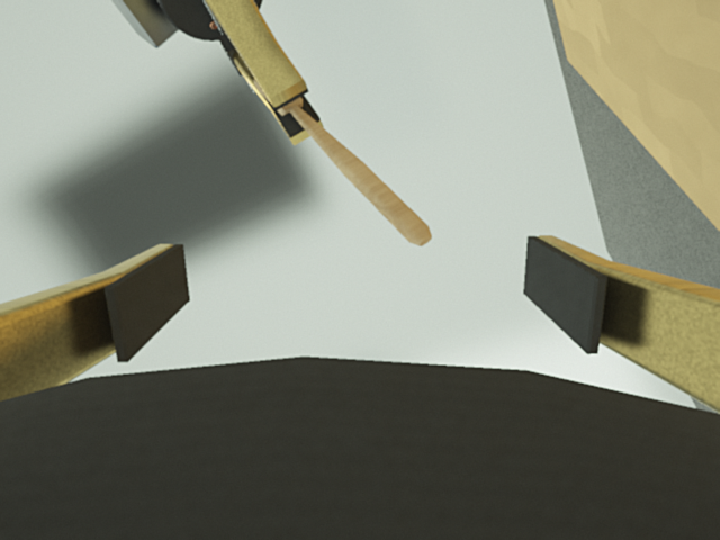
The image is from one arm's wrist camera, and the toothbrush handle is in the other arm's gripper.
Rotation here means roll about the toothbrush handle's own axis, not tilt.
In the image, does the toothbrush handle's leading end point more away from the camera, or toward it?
Toward

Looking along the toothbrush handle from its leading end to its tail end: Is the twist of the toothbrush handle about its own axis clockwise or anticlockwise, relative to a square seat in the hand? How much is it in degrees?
18° clockwise

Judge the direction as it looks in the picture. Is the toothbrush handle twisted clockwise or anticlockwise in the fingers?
Clockwise

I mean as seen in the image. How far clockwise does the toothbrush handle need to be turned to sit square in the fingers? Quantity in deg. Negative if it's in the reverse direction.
-18

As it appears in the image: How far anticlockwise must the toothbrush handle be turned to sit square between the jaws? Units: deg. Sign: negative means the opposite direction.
18
